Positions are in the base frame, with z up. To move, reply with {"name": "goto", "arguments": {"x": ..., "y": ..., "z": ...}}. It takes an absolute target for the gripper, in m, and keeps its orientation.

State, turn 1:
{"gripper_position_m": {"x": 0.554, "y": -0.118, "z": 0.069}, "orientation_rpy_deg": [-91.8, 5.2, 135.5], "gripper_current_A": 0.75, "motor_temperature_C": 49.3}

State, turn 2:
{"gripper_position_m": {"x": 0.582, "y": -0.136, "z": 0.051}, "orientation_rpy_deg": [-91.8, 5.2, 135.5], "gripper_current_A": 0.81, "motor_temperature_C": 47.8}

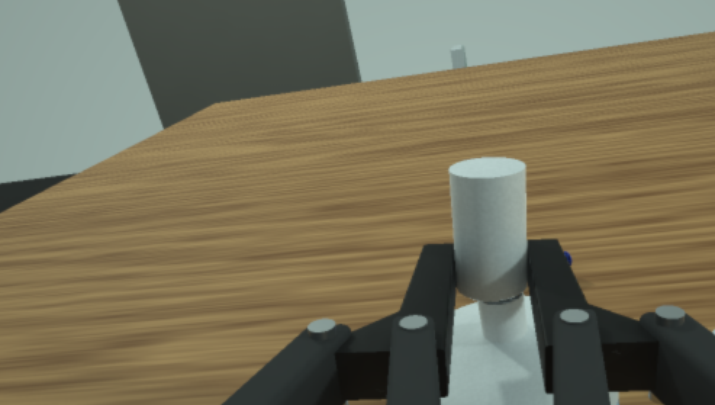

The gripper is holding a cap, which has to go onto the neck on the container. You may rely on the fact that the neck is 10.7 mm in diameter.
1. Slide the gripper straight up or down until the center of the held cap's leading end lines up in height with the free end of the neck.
{"name": "goto", "arguments": {"x": 0.582, "y": -0.136, "z": 0.048}}
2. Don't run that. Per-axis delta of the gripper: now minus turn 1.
{"x": 0.028, "y": -0.018, "z": -0.018}
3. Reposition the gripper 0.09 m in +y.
{"name": "goto", "arguments": {"x": 0.582, "y": -0.046, "z": 0.051}}
